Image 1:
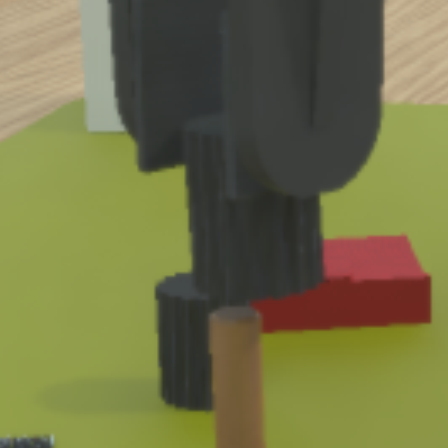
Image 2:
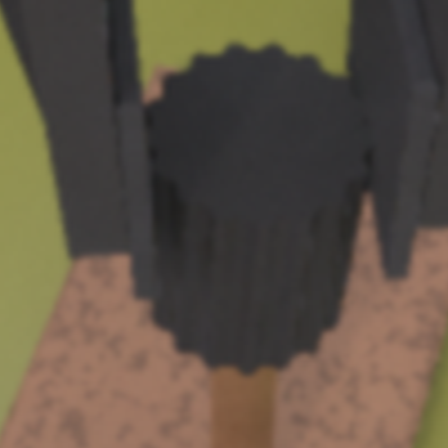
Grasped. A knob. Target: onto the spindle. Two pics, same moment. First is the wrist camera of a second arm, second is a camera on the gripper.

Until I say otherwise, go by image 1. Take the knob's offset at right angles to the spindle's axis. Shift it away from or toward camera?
Toward
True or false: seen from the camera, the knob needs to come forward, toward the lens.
True
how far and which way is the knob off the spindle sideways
3.0 mm right
